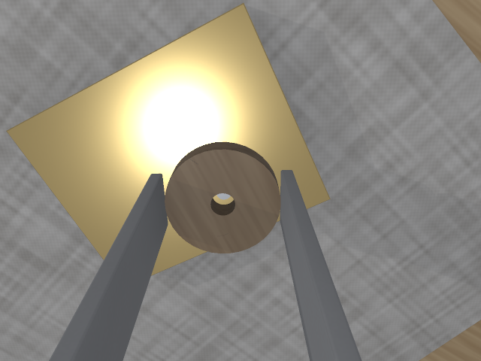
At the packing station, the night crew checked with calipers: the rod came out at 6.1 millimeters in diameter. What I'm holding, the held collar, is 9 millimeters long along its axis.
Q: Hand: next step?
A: It's lined up and straight, so guide it straight on.
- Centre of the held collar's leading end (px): (223, 194)
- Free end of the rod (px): (223, 192)
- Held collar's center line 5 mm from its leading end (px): (223, 199)
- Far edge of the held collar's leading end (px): (220, 240)
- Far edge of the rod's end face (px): (223, 199)
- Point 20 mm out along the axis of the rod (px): (222, 216)
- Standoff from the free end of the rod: 1.6 mm
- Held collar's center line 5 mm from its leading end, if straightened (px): (223, 199)
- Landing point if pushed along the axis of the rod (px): (223, 192)
